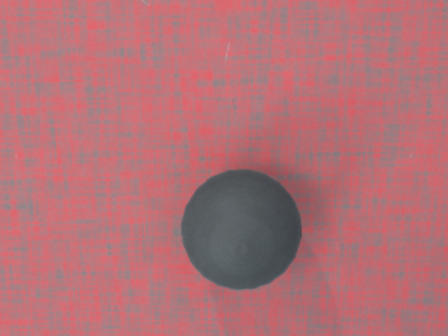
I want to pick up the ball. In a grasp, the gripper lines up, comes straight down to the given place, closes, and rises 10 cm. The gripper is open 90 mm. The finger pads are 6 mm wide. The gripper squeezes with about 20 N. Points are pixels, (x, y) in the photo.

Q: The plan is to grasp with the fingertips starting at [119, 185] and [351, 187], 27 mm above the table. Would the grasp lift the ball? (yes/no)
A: no
